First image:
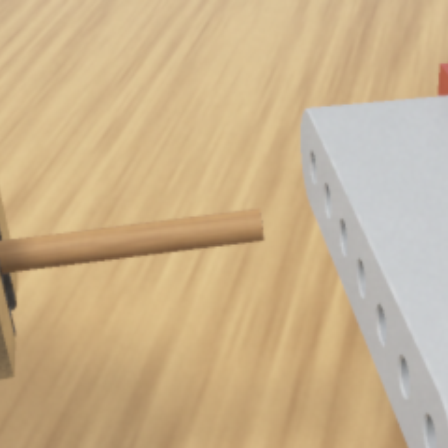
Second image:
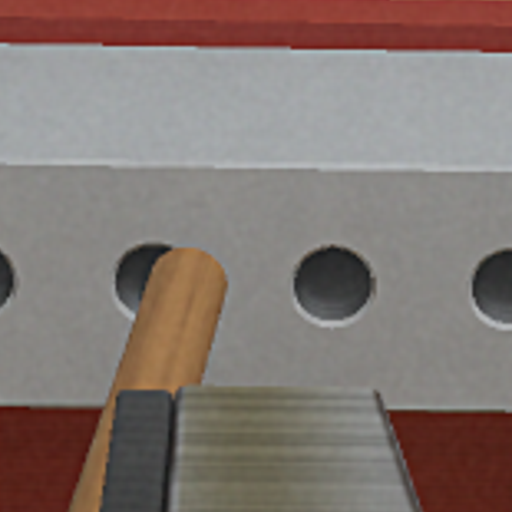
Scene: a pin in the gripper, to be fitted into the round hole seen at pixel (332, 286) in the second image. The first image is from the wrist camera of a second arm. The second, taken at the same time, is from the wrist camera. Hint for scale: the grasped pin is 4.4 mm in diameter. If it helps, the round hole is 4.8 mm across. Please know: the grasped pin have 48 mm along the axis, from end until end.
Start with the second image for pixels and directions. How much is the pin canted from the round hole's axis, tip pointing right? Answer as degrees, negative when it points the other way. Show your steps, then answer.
Tip at (188, 283)
10 mm back along its center line: (161, 369)
If it were straight, that would be at (181, 355)
The difference has a component of 20.1 px left
At about 19.17 px/mm, that's 20.1 / 19.17 = 1.0 mm
Its back end leans asin(1.0 / 10) = 6° that way, so its tip points right
=> 6
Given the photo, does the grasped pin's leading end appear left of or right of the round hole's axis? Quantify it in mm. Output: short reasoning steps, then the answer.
Tip at (188, 283), round hole at (332, 286)
Gap along the axis ≈ 12.0 mm
Pushed straight in, it lands at (195, 208)
Its miss has a component of 138.6 px left
Scale that way ≈ 16.41 px/mm
Offset = 138.6 / 16.41 = 8.4 mm
=> 8.4 mm left
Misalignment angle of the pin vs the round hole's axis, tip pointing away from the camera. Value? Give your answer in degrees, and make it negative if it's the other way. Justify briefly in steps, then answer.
Tip at (188, 283)
10 mm back along its center line: (161, 369)
If it were straight, that would be at (181, 355)
The difference has a component of 14.9 px away from the camera
At about 17.87 px/mm, that's 14.9 / 17.87 = 0.8 mm
Its back end leans asin(0.8 / 10) = 5° that way, so its tip points towards the camera
=> -5
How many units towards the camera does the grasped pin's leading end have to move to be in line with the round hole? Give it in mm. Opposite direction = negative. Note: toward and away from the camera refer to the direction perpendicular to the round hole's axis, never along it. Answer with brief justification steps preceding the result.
The second image: tip at (188, 283), round hole at (332, 286)
The first image: tip at (262, 224), round hole at (361, 278)
Let g be the gap along the axis, d the offset away from the second image's camera, and s the offset to the right in the second image
s ≈ -8.4 mm
In the second image it looks -0.6 mm out along the axis: 0.38 g + 0.92 d + 0.07 s = -0.6
In the first image it looks 12.6 mm out along the axis: 0.98 g + 0.12 d - 0.17 s = 12.6
Solving: g = 12.0 mm, d = -5.0 mm
=> -5.0
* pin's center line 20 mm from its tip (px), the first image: (116, 242)
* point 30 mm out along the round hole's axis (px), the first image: (137, 304)
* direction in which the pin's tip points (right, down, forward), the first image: [0.99, -0.13, 0.01]
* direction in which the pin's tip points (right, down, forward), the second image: [0.08, -0.29, 0.95]
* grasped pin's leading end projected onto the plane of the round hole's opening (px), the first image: (347, 215)
